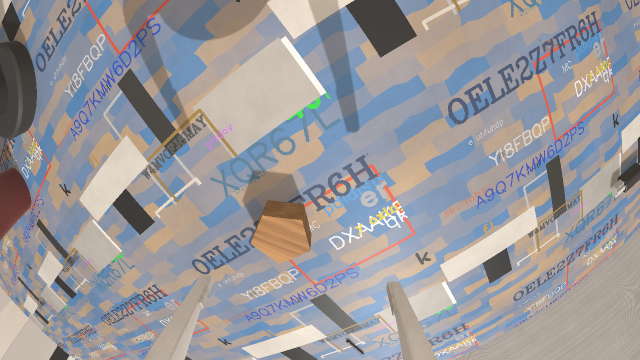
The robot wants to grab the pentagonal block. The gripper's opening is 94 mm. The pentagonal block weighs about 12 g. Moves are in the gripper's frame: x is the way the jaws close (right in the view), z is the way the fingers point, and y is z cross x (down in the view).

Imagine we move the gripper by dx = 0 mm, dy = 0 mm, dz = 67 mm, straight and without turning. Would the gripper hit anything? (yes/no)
yes

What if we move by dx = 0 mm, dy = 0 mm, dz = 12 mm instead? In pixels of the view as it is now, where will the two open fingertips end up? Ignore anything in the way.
(218, 264) and (383, 269)

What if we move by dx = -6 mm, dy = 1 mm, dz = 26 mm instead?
(216, 249) and (368, 255)
